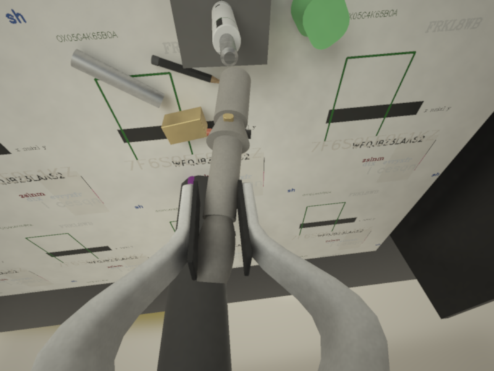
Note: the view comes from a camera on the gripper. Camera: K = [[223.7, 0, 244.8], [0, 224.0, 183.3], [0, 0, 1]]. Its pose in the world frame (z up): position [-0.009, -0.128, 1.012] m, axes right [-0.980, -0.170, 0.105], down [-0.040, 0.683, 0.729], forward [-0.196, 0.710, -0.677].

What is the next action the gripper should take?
Tilt the held workpiece's back end 12.0° to the right and 17.5° toward the viewer, pivoting on its leading end. Move the held workpiece 1 mm to the left and 4 mm toward the viewer. Then slide it straight on.
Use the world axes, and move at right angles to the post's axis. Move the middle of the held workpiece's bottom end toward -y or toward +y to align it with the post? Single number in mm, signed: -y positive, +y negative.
3
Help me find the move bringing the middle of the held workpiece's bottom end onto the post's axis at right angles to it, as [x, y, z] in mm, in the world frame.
[2.1, -3.2, 0.0]
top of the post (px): (229, 58)
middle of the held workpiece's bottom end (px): (235, 80)
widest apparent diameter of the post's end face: 13 px
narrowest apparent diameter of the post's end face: 11 px
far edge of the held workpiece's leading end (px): (238, 92)
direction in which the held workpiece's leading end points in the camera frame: [0.07, -0.91, 0.41]
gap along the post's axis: 17 mm
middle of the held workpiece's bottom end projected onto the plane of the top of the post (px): (232, 65)
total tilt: 21.1°
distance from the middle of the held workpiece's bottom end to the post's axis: 4 mm
